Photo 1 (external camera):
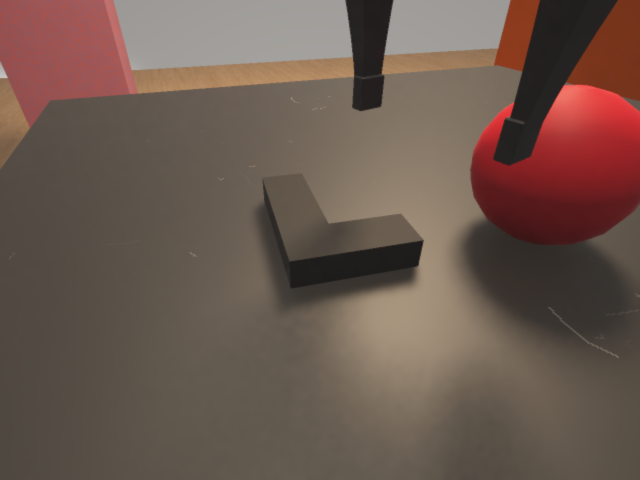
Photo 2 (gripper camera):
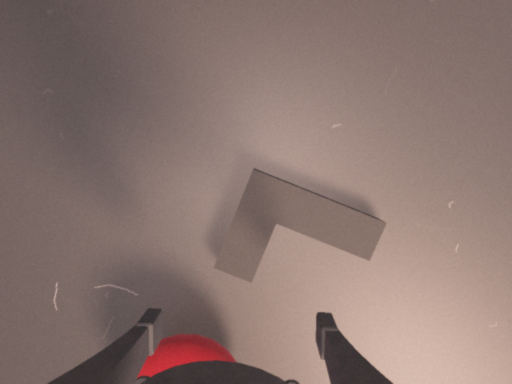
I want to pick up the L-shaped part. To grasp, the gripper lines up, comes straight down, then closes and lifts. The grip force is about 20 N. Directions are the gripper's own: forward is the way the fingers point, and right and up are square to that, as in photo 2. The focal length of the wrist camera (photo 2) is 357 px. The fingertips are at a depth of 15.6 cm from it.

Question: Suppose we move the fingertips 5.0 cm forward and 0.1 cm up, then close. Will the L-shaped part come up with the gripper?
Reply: No.

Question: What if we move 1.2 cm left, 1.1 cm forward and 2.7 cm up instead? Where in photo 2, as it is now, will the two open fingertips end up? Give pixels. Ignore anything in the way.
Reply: (142, 254) and (286, 257)

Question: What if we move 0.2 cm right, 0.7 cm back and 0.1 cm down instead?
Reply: (162, 333) and (322, 337)

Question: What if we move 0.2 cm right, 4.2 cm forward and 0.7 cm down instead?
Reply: (187, 299) and (308, 302)

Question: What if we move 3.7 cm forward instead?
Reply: (182, 290) and (305, 292)

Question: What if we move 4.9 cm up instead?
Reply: (160, 212) and (319, 214)

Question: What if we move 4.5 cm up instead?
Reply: (161, 221) and (319, 223)
